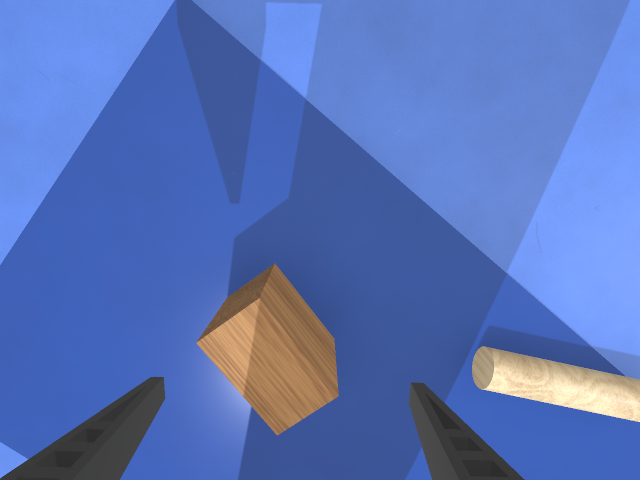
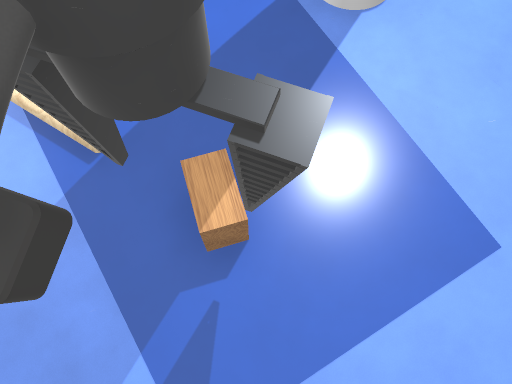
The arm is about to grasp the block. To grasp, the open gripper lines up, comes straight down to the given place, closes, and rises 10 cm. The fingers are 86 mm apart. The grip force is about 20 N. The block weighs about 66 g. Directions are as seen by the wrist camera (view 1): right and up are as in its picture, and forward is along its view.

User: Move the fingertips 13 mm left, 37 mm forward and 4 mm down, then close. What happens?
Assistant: It's held firmly, and lifts cleanly.

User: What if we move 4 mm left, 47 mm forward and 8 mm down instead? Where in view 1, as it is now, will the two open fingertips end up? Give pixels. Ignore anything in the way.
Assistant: (198, 365) and (378, 369)

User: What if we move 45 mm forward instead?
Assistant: (204, 349) and (386, 353)
